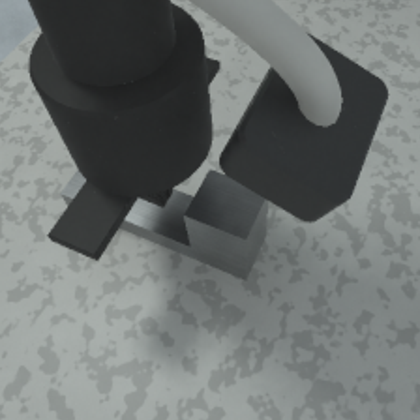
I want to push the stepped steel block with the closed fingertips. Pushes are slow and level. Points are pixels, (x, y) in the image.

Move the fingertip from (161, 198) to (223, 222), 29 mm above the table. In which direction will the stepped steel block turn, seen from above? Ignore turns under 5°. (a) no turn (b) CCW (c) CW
a
